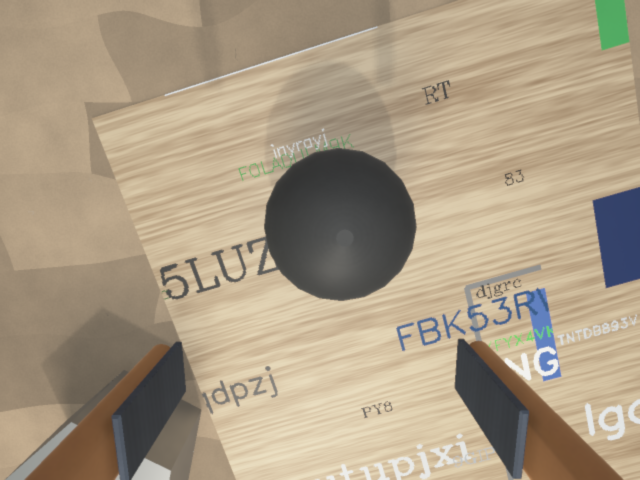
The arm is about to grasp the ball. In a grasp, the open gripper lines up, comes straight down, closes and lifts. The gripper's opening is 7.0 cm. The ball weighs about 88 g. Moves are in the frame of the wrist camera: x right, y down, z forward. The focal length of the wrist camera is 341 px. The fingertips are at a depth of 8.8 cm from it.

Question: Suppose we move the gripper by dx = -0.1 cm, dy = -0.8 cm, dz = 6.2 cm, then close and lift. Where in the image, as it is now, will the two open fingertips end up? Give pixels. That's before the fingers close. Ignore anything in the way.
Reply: (238, 296) and (397, 294)

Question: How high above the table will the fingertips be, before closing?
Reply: 3.8 cm

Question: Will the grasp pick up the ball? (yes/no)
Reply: no
